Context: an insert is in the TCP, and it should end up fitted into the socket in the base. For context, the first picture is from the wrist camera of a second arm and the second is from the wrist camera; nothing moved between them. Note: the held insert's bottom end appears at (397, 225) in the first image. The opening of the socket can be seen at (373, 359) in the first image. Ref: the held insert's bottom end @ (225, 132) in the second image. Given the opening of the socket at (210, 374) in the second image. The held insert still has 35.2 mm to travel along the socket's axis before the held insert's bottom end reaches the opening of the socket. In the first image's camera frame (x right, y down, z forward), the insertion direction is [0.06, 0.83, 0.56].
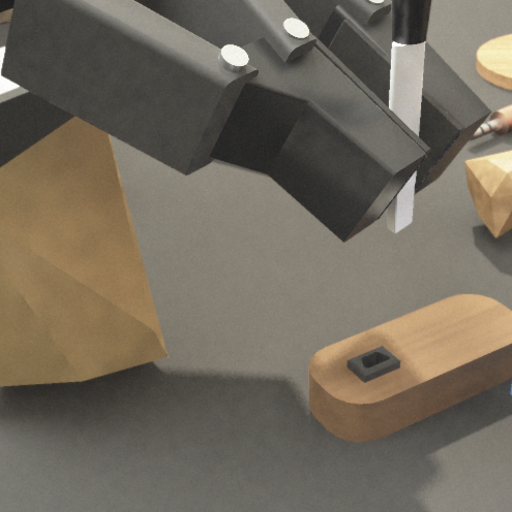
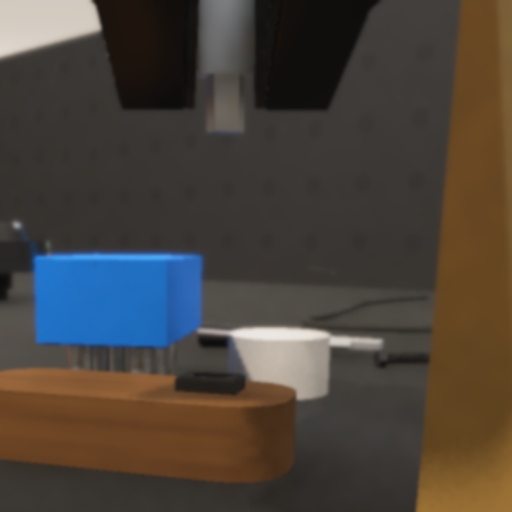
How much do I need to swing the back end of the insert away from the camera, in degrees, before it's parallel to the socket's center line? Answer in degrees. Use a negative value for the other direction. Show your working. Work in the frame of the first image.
Tip at (397, 225)
30 mm back along its center line: (407, 68)
If it were straight, that would be at (405, 69)
The difference has a component of 1.2 px away from the camera
At about 2.25 px/mm, that's 1.2 / 2.25 = 0.5 mm
Its back end leans asin(0.5 / 30) = 1° that way, so its tip points towards the camera
Answer: -1
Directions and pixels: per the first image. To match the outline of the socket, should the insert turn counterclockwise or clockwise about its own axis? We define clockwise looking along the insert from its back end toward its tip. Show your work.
Across its tip, its midline runs from (391, 223) to (404, 228)
Matched to the socket, that would run from (393, 222) to (402, 228)
So it's rolled about 18° counterclockwise
Answer: Clockwise
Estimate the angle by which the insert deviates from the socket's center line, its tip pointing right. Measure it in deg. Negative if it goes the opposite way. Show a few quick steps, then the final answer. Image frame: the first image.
Tip at (397, 225)
30 mm back along its center line: (407, 68)
If it were straight, that would be at (405, 69)
The difference has a component of 2.3 px right
At about 6.14 px/mm, that's 2.3 / 6.14 = 0.4 mm
Its back end leans asin(0.4 / 30) = 1° that way, so its tip points left
Answer: -1
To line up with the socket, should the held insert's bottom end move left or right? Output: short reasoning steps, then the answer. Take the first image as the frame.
Tip at (397, 225), socket at (373, 359)
Gap along the axis ≈ 35.2 mm
Pushed straight in, it lands at (390, 374)
Its miss has a component of 17.7 px right
Scale that way ≈ 4.93 px/mm
Offset = 17.7 / 4.93 = 3.6 mm
Answer: Left
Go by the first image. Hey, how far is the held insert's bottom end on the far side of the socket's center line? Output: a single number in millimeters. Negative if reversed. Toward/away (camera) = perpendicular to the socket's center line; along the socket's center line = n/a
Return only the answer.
-4.7
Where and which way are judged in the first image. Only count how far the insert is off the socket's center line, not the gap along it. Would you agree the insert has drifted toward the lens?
Yes
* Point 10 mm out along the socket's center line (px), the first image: (375, 320)
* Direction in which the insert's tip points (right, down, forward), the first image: [0.05, 0.84, 0.54]
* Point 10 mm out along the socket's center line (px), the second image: (211, 307)
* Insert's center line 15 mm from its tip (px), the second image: (225, 23)
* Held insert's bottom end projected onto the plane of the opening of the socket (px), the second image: (221, 369)
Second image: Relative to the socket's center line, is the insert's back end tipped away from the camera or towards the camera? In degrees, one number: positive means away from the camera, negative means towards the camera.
0
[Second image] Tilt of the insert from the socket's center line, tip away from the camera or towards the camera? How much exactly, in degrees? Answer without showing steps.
0°
